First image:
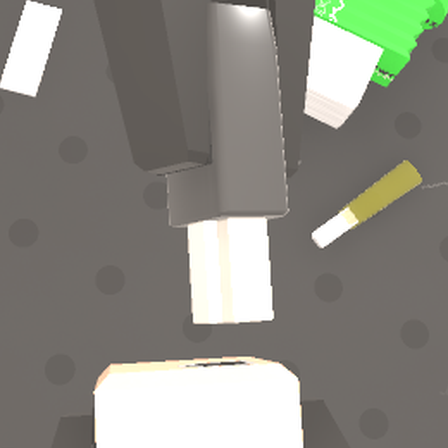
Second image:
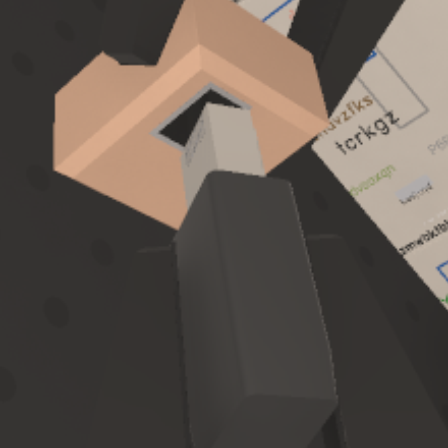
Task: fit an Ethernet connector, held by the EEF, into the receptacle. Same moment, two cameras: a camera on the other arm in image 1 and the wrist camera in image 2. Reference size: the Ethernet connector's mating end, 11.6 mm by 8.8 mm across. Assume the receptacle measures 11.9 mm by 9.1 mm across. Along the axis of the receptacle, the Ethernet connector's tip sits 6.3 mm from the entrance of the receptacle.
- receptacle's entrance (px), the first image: (222,363)
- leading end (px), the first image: (233,321)
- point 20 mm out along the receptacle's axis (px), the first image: (214,233)
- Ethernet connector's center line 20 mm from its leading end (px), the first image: (225,189)
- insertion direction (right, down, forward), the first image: [0.06, 0.99, -0.16]
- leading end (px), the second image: (214,132)
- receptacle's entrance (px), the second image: (200,120)
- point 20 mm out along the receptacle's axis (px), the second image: (214,226)
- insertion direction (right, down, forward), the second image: [-0.12, -0.62, 0.77]
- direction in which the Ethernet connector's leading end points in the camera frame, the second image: [-0.14, -0.61, 0.78]
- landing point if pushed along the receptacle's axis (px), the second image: (209,102)
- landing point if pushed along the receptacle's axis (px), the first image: (236,364)
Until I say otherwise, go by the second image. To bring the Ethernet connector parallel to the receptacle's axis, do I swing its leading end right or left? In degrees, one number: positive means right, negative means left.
1
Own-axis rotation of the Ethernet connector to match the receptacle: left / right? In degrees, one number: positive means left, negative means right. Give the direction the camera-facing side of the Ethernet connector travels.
-23
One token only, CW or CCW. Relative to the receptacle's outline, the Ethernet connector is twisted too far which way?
CCW
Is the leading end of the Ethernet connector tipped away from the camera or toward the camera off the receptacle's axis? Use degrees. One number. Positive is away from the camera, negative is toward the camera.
1
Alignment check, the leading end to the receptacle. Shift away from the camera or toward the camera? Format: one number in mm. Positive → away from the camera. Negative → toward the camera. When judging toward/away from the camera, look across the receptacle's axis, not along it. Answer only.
3.7
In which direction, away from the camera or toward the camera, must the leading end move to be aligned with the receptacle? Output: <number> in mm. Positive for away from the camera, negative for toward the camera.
3.7
